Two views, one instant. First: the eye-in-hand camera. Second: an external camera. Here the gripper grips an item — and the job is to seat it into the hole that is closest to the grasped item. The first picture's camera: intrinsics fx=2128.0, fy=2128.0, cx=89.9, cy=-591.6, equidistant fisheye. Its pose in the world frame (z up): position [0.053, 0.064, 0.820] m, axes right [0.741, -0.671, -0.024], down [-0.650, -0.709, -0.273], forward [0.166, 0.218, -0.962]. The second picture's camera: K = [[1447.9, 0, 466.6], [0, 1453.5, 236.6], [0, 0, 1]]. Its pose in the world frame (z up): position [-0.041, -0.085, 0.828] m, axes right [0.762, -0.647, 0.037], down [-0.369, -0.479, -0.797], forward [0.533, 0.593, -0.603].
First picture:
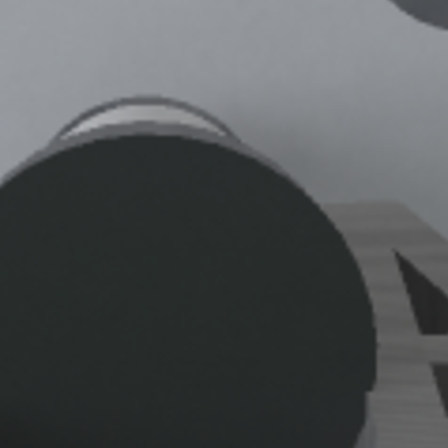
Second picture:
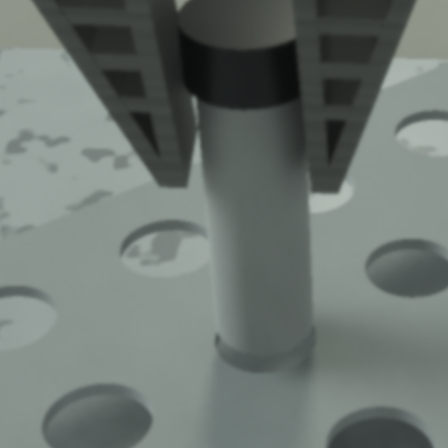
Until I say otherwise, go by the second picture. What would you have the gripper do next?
It's lined up and straight, so guide it straight in.
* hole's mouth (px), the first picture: (145, 214)
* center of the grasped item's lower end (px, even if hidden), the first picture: (145, 217)
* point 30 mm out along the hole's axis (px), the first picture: (146, 276)
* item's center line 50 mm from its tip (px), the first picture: (147, 351)
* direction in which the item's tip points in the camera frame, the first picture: [0.02, 0.27, 0.96]
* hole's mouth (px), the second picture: (266, 338)
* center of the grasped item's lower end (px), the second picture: (265, 326)
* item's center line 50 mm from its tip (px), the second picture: (246, 23)
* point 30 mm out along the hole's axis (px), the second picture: (255, 170)
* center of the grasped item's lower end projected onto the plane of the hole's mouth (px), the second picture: (266, 338)
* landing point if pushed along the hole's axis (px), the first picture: (145, 214)
